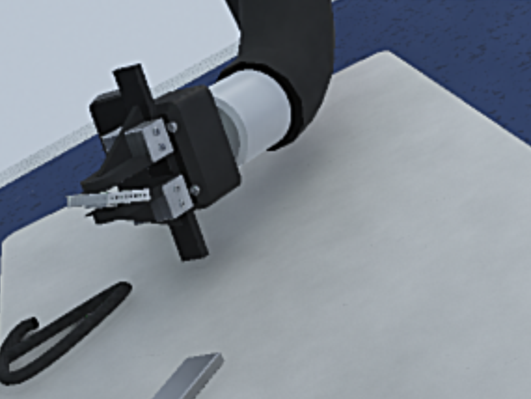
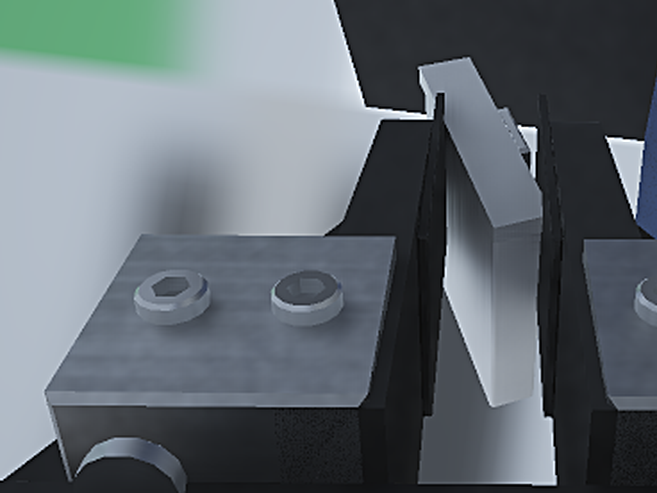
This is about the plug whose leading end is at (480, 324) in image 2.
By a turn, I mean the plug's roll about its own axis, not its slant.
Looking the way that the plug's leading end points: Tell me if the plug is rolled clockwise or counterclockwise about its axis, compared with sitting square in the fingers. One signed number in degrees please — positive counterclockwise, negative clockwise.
+19
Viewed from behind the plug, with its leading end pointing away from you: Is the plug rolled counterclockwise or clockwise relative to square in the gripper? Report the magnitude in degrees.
Counterclockwise, 19°
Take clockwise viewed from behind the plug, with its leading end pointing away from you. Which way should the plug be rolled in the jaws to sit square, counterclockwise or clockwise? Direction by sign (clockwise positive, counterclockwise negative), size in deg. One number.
+19
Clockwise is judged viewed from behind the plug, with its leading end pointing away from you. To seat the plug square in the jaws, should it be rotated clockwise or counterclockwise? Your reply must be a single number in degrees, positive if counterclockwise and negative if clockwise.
-19
